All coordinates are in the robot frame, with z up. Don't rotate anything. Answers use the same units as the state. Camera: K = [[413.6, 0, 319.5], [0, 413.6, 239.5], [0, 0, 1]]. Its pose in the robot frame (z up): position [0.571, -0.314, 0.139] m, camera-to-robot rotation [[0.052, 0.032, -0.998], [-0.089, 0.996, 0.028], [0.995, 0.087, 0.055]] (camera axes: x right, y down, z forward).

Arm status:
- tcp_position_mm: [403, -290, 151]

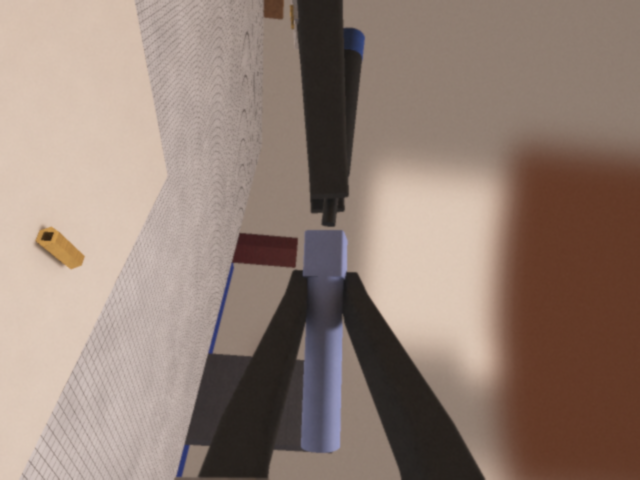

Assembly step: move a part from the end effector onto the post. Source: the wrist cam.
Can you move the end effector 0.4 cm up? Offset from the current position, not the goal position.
[0, 0, 4]
